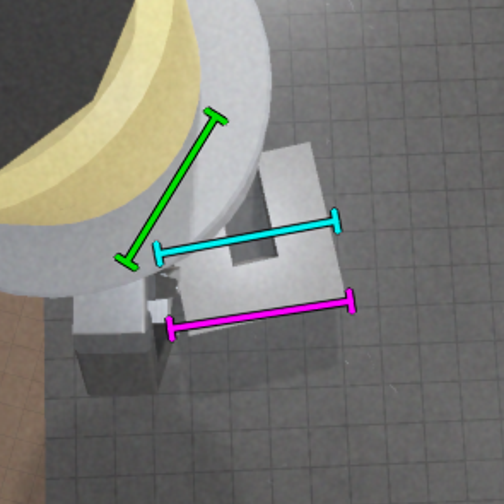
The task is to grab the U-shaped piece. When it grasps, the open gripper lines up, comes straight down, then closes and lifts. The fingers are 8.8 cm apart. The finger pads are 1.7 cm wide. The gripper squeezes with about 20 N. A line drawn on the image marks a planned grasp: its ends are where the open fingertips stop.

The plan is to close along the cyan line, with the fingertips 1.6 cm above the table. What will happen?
It's held firmly, and lifts cleanly.
